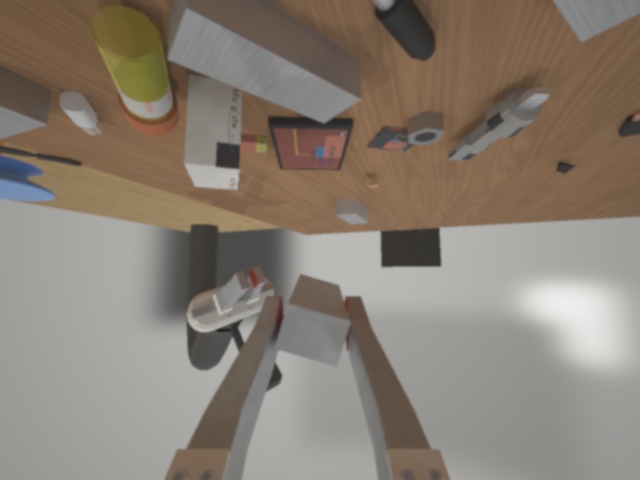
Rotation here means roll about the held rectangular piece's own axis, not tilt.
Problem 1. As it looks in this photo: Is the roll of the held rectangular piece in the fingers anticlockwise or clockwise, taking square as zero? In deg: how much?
16 deg clockwise

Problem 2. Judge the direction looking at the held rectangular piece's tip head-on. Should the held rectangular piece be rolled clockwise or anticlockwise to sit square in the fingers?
Clockwise

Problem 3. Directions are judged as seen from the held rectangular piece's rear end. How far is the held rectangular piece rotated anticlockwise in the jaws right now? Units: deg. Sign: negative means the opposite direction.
-16
